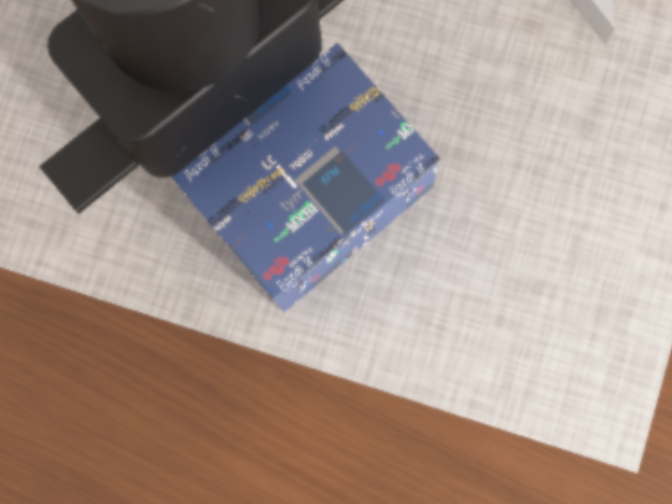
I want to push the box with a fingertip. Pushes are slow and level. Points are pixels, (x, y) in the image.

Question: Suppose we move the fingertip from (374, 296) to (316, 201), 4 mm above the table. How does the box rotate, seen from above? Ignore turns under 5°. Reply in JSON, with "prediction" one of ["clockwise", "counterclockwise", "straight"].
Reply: {"prediction": "straight"}
